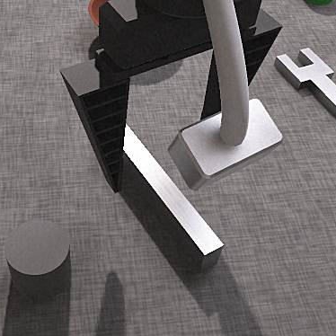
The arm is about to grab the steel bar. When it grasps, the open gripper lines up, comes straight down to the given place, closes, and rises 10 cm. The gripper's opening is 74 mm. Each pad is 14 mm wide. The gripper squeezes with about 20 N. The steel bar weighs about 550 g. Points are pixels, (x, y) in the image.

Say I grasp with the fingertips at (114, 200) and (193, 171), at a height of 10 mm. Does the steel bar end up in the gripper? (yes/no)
yes
